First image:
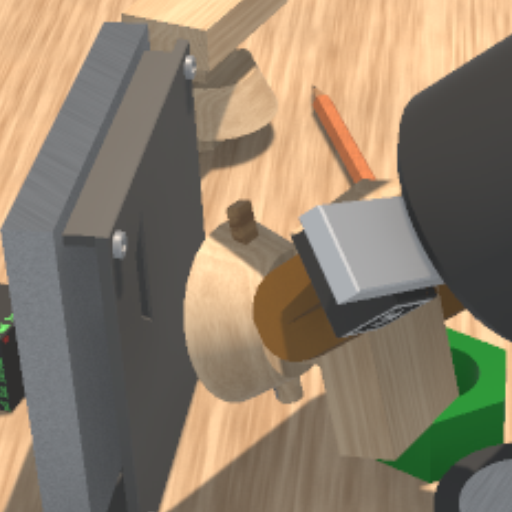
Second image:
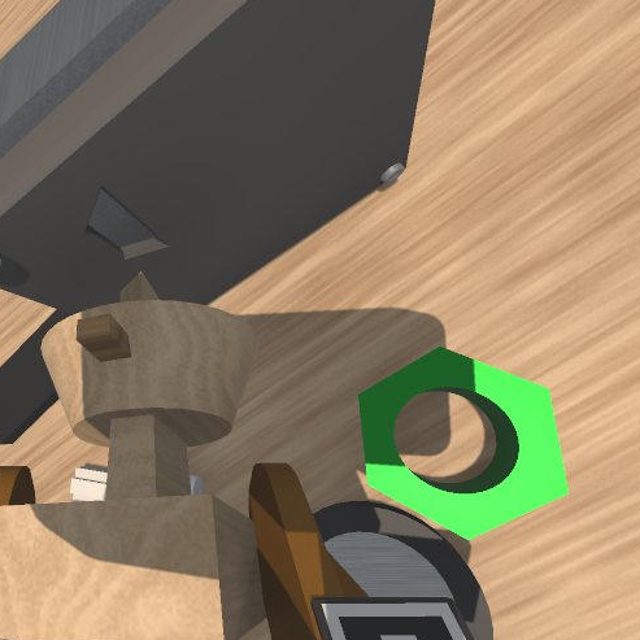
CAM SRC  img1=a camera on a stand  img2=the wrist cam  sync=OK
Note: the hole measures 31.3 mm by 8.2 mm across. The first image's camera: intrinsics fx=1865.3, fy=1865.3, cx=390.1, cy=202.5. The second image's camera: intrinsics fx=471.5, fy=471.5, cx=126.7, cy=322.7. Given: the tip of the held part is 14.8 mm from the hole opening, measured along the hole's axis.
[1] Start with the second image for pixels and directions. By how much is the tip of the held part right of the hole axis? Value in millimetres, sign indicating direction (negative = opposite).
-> -3.2
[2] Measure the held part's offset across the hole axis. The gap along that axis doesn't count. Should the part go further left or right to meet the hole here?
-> right
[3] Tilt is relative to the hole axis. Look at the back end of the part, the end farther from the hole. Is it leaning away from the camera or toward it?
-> Toward it
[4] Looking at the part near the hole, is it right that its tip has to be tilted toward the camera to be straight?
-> Yes
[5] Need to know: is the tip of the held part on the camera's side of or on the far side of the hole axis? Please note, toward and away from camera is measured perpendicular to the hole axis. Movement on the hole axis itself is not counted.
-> far side
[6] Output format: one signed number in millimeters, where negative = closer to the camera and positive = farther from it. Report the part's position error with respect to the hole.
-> 6.4
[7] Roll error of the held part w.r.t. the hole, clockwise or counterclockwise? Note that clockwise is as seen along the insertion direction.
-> clockwise
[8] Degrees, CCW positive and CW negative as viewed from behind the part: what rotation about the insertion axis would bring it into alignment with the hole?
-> 9.0°
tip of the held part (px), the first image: (201, 307)
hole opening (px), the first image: (143, 276)
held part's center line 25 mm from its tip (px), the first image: (285, 312)
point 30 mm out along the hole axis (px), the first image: (264, 281)
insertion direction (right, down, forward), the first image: [-1.00, -0.04, 0.09]
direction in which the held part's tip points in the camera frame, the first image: [-0.86, -0.02, 0.52]
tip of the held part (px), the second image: (148, 305)
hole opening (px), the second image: (123, 234)
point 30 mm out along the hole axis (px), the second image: (191, 349)
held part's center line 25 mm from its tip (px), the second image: (151, 418)
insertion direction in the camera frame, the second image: [-0.44, -0.81, 0.38]
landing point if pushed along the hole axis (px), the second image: (118, 254)
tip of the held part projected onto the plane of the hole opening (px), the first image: (141, 305)
